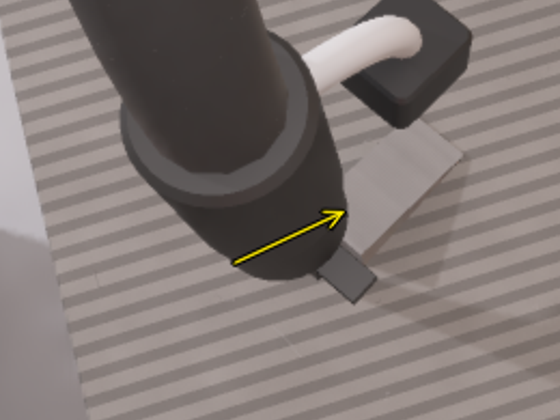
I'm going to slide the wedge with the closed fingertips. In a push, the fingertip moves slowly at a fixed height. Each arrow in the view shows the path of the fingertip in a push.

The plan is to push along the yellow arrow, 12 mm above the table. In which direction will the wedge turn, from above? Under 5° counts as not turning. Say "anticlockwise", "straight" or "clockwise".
straight
